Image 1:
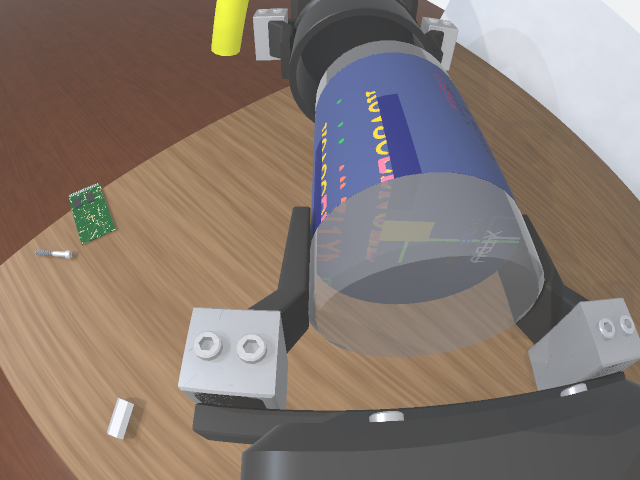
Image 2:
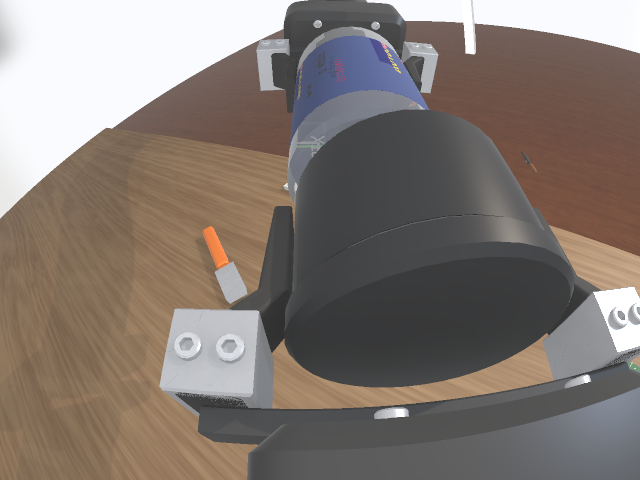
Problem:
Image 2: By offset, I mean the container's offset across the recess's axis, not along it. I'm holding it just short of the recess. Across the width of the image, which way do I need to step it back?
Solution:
To the right.
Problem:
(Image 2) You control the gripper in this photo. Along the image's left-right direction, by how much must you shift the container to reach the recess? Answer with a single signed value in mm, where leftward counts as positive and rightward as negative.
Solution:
-8.6 mm
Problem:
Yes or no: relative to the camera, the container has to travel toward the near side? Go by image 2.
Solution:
Yes
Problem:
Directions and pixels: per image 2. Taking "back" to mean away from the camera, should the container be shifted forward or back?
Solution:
forward
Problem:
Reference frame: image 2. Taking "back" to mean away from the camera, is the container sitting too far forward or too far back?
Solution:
too far back
